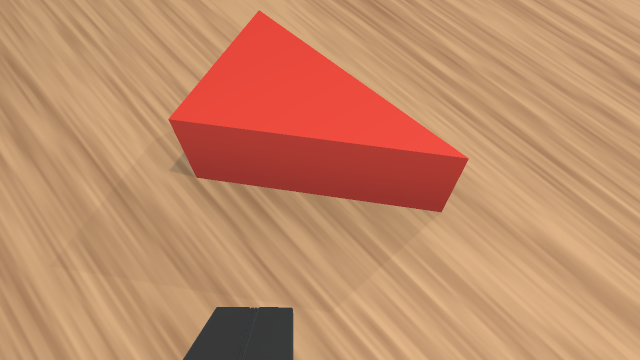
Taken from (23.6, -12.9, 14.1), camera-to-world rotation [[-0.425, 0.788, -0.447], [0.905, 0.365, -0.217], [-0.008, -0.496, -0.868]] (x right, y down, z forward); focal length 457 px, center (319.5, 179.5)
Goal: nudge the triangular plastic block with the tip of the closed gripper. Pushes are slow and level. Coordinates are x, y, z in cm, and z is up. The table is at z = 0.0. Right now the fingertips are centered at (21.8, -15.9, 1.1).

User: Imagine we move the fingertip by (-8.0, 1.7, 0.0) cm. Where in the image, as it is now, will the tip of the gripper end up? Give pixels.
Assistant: (411, 131)

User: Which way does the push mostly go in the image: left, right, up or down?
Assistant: up

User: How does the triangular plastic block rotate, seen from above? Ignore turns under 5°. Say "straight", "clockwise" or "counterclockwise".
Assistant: counterclockwise

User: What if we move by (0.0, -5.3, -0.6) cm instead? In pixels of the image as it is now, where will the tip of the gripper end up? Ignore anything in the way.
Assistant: (108, 254)

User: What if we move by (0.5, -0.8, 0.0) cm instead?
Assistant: (221, 328)

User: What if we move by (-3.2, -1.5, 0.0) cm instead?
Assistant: (261, 210)
